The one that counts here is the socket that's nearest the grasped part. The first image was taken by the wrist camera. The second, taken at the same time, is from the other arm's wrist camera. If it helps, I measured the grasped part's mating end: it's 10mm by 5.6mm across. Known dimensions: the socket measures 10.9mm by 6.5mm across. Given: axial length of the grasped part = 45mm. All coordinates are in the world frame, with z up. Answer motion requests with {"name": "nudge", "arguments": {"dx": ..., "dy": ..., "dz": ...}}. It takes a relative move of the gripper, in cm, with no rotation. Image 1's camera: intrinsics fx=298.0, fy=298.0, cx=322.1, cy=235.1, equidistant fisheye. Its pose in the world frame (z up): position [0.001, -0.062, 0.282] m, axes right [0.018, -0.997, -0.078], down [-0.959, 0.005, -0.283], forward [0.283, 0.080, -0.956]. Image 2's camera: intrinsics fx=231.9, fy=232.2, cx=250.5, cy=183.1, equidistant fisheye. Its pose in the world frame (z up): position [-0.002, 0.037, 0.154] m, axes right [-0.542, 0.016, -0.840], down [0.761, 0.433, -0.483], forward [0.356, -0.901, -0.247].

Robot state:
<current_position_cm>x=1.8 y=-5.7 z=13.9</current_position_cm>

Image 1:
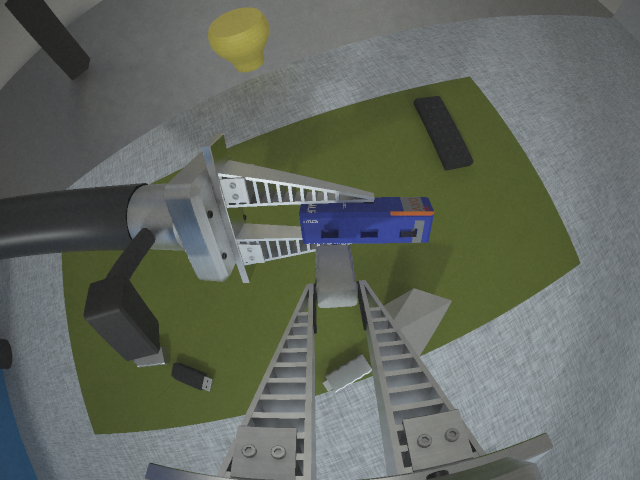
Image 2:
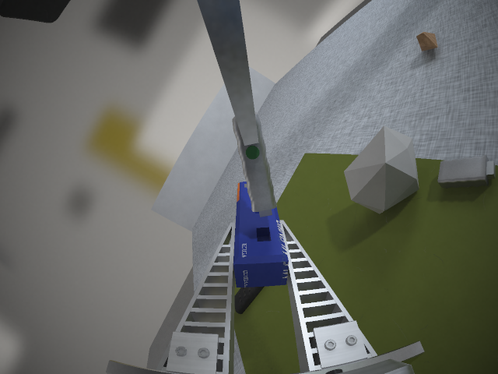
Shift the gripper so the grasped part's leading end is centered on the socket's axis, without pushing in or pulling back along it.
{"name": "nudge", "arguments": {"dx": 0.1, "dy": 0.2, "dz": 0.1}}
